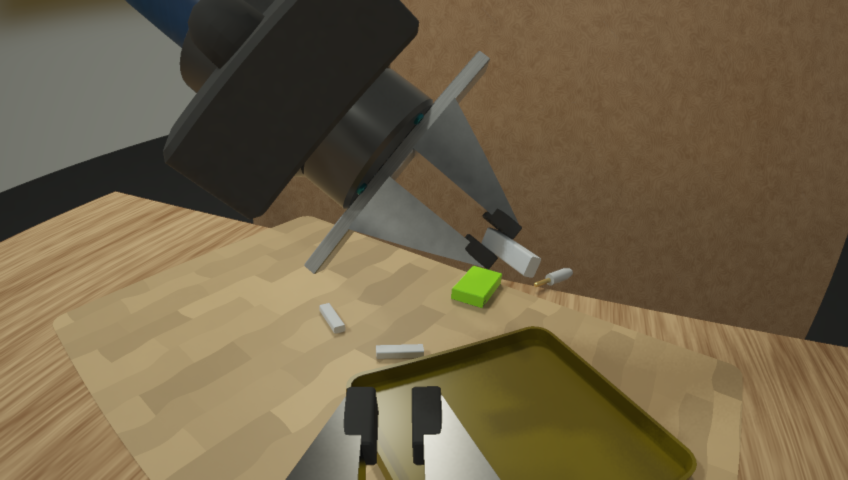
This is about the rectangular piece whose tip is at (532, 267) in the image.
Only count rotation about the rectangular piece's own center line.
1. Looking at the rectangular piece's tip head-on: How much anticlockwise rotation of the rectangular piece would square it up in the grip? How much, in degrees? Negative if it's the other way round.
-20.5
